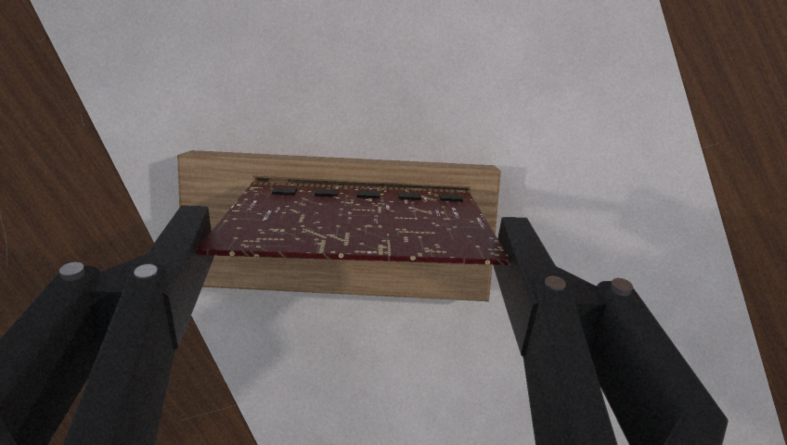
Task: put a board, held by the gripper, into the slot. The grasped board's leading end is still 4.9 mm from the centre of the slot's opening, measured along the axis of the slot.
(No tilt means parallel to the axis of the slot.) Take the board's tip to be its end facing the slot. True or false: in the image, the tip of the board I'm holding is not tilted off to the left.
False
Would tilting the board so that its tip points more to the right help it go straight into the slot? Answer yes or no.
yes
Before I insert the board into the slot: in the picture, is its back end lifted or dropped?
Dropped
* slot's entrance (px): [361, 187]
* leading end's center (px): [361, 188]
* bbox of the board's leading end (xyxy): [257, 181, 463, 194]
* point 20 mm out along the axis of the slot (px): [357, 197]
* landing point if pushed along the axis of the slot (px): [362, 185]
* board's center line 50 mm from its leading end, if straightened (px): [348, 219]
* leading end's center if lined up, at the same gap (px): [360, 189]
